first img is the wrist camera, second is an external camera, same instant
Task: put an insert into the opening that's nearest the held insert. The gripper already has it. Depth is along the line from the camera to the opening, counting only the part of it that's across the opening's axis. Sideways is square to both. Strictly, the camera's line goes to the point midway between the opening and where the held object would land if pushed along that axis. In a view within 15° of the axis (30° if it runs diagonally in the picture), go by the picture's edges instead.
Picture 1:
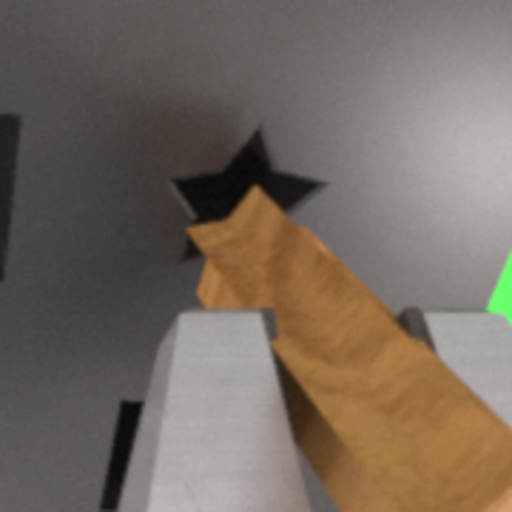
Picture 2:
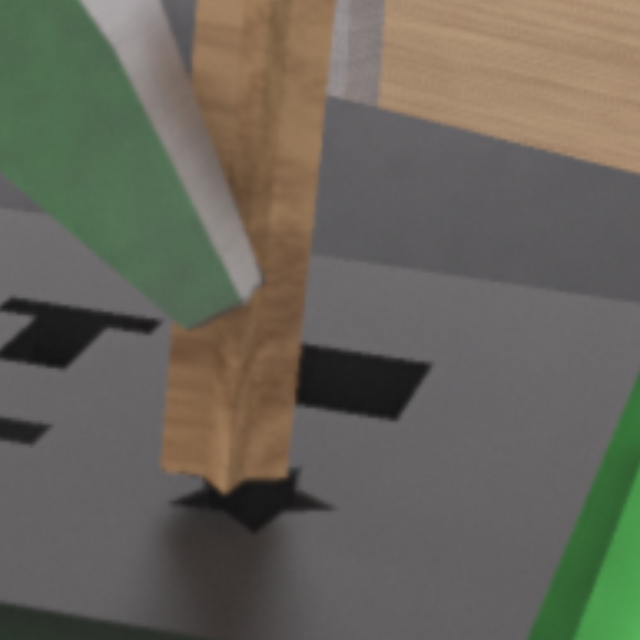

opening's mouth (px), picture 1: (241, 207)
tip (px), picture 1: (241, 245)
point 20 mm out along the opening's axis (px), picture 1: (312, 303)
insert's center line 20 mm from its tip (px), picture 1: (319, 339)
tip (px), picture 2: (222, 466)
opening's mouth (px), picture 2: (252, 494)
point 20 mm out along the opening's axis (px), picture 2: (261, 298)
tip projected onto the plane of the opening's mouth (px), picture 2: (222, 489)
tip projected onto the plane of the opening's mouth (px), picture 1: (234, 235)

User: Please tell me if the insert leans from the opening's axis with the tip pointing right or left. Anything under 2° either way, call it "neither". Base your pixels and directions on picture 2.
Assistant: left

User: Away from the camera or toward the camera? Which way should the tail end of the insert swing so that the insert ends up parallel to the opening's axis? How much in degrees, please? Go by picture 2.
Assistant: away, 1.5°

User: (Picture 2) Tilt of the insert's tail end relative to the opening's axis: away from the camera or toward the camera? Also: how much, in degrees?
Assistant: toward, 1.5°

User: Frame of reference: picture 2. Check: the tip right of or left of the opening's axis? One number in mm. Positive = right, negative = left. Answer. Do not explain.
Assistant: -2.9

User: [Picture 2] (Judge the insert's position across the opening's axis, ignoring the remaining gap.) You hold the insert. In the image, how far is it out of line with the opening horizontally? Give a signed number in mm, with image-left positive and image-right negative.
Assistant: +2.9 mm

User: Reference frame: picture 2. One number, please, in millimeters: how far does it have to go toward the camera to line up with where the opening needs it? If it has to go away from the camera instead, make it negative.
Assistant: +0.8 mm
